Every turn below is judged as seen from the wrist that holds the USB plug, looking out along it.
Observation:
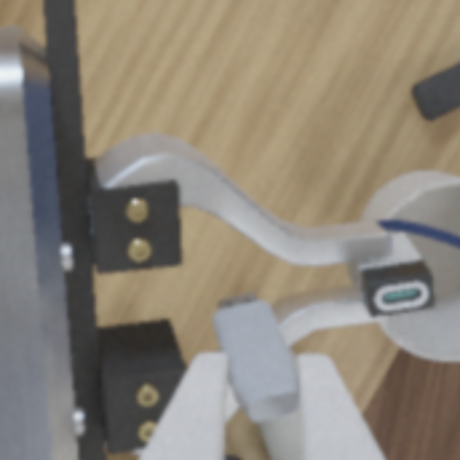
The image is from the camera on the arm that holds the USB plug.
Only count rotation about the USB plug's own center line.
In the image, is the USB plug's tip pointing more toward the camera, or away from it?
Away
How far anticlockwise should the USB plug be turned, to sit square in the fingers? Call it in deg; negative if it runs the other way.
-9
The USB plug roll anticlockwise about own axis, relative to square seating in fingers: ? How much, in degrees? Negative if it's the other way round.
9
